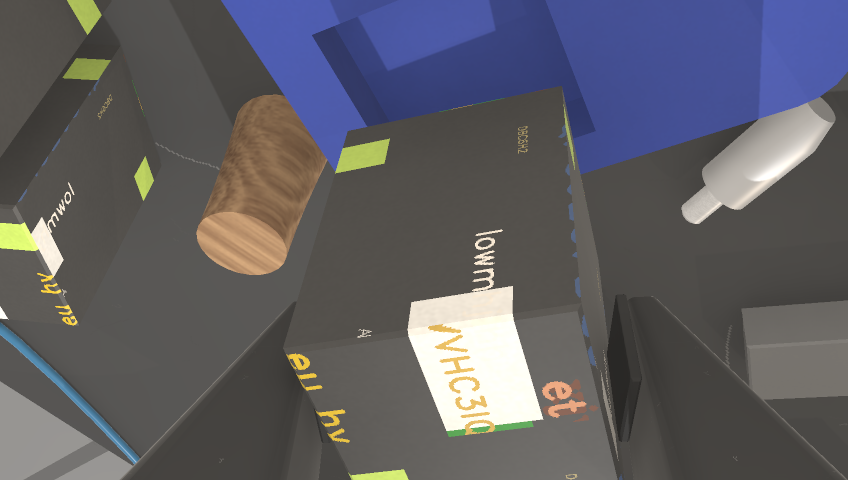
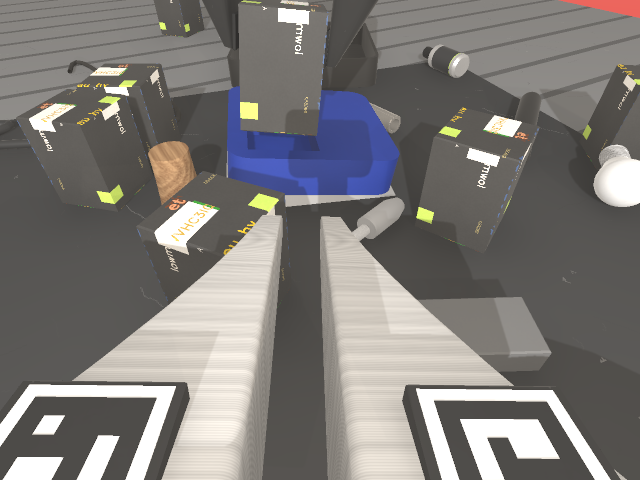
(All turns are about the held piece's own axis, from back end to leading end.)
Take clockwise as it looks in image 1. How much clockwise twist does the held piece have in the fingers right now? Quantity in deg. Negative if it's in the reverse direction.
-13

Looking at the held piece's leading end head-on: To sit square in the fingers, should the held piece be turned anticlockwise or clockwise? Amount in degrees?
Anticlockwise, 13 degrees
